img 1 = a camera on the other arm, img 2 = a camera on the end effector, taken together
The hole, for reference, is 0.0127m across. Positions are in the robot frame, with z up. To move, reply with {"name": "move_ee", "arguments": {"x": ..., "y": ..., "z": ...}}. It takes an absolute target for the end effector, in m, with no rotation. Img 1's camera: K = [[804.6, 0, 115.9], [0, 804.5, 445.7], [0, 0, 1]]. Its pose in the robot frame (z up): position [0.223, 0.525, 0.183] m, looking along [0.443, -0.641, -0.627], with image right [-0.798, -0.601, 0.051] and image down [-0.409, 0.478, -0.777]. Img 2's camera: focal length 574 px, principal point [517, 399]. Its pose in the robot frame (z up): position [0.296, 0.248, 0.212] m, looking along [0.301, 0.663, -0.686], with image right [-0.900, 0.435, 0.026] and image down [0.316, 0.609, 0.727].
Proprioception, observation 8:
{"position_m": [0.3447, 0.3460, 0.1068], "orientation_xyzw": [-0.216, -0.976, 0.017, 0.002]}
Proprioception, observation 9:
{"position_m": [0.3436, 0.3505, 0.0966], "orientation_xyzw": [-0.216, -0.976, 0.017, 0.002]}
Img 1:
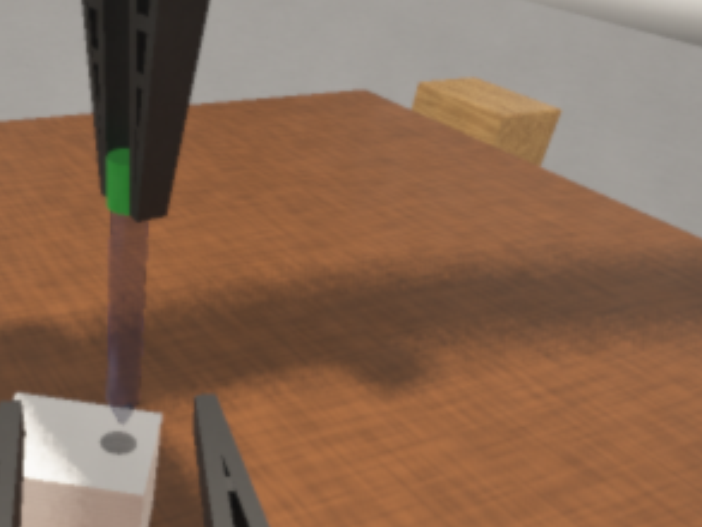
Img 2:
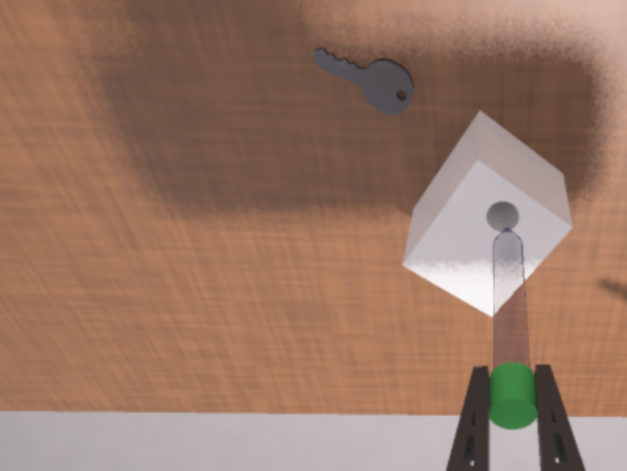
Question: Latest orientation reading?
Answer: [-0.216, -0.976, 0.017, 0.002]
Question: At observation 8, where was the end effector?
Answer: [0.3447, 0.3460, 0.1068]
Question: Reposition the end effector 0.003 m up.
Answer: {"name": "move_ee", "arguments": {"x": 0.3436, "y": 0.3505, "z": 0.0996}}
